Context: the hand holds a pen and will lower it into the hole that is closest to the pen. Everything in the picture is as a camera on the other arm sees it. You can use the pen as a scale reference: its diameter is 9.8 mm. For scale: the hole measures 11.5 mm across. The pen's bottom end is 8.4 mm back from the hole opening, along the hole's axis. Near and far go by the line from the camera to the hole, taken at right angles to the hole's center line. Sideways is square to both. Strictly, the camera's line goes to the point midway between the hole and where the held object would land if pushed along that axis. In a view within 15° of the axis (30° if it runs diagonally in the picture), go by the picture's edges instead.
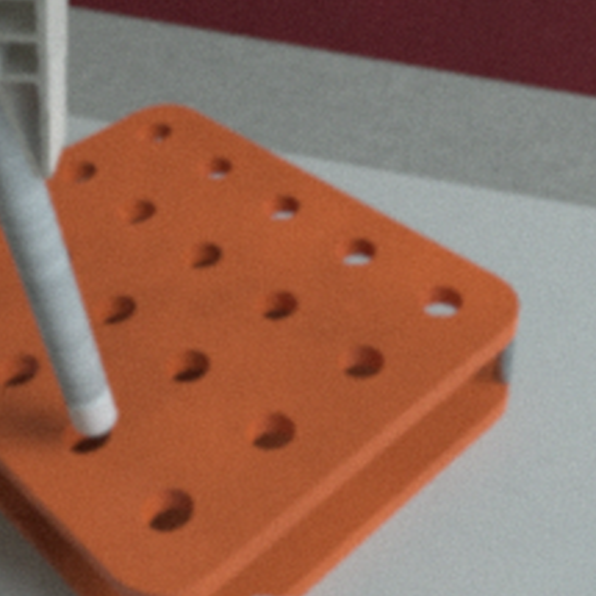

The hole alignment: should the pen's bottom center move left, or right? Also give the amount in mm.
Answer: 3 mm left
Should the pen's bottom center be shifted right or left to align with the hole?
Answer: left
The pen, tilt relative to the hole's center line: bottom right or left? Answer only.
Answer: right
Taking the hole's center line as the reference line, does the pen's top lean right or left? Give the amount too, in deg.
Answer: 2° left
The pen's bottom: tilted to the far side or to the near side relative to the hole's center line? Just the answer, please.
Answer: far side
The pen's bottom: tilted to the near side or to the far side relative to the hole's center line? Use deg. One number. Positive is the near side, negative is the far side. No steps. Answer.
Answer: -4
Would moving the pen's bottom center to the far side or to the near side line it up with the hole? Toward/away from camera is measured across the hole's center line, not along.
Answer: far side
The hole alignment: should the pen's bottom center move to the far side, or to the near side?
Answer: far side
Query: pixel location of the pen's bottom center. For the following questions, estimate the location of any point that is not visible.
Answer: (95, 420)
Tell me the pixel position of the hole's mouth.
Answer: (87, 434)
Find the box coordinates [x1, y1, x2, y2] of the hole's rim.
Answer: [62, 416, 111, 453]
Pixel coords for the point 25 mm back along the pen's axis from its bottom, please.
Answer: (71, 348)
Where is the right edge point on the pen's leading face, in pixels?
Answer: (112, 414)
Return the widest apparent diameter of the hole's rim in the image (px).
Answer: 50
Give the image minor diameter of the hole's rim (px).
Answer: 36
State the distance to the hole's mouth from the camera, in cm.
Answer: 24.4 cm
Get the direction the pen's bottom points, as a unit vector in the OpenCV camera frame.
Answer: [0.06, 0.71, 0.70]
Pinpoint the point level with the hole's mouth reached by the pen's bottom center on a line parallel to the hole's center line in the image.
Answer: (101, 444)
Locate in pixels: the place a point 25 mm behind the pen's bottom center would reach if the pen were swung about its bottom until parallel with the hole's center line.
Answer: (73, 342)
